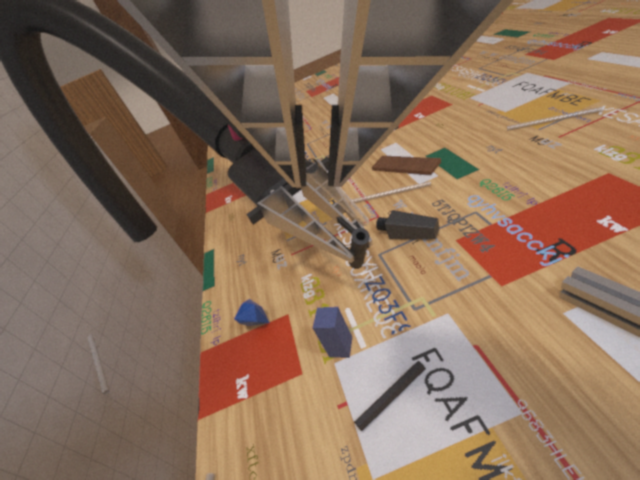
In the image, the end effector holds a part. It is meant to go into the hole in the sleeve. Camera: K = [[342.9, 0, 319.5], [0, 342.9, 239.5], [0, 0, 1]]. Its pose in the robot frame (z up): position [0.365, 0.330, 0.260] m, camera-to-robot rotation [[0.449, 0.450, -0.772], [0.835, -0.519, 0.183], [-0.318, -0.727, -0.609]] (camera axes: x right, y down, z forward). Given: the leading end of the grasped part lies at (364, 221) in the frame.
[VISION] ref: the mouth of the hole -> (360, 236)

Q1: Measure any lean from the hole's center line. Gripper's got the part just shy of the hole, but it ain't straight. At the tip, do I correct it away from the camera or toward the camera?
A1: Toward
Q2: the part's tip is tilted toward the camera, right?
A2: no
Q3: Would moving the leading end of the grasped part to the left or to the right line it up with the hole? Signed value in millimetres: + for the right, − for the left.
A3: -0.9
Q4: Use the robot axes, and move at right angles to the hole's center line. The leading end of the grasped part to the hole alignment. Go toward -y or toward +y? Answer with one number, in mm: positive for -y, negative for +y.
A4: -1.5
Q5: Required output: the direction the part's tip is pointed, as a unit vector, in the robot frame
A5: [-0.53, 0.36, -0.77]
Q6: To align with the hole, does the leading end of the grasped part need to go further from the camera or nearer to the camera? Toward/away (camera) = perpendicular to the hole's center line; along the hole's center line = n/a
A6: further
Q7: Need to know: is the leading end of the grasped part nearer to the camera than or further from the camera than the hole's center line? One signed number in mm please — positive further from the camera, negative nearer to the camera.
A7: -3.0
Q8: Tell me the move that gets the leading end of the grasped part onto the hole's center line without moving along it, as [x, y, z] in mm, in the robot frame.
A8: [-2.4, 1.5, 1.4]
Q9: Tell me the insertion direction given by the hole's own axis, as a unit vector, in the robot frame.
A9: [-0.52, 0.00, -0.86]
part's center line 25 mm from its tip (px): (356, 213)
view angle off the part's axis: 15 degrees
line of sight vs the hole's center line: 24 degrees
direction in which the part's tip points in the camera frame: [0.31, 0.14, 0.94]
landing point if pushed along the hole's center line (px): (361, 239)
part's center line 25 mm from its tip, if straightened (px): (368, 203)
